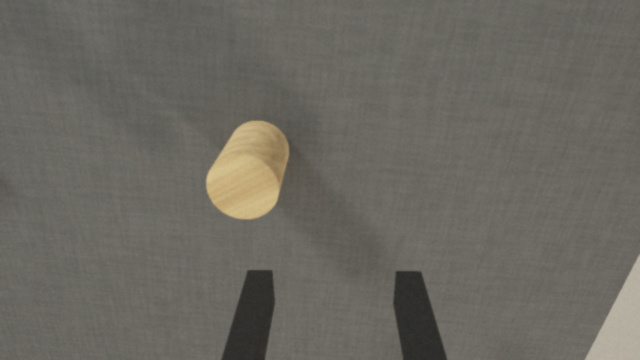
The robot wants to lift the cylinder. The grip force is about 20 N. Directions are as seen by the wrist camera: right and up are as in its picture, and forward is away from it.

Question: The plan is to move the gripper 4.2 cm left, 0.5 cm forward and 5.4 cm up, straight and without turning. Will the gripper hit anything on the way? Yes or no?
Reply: Yes

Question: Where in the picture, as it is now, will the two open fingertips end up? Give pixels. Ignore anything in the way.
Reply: [158, 130] and [272, 129]

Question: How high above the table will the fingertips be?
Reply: 0.8 cm
